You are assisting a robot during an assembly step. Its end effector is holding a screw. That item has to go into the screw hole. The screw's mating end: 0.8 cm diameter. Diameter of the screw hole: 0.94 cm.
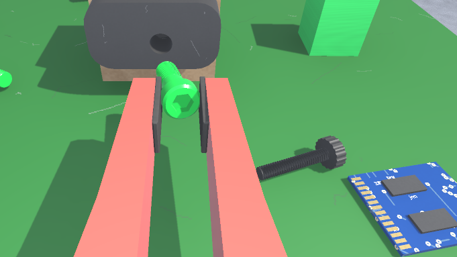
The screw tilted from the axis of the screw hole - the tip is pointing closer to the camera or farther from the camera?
Farther
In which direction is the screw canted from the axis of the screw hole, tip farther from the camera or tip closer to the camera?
Farther
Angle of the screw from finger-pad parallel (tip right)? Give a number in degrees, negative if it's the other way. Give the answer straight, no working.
-14
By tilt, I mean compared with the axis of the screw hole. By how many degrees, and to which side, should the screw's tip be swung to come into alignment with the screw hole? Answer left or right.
13 degrees, right
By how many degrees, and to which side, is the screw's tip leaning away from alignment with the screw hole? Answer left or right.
13 degrees, left
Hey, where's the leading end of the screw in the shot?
(166, 70)
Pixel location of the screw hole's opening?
(160, 44)
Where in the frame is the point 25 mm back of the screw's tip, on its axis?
(182, 103)
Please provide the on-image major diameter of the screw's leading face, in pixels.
21 px
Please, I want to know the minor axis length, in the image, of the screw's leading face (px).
19 px
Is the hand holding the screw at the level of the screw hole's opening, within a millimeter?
No
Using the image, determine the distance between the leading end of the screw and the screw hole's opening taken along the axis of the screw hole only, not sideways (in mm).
18.3 mm
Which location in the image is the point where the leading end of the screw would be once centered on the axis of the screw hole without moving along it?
(158, 69)
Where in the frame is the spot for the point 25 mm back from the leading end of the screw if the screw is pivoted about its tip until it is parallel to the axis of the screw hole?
(163, 115)
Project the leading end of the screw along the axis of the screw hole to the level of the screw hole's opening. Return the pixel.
(167, 45)
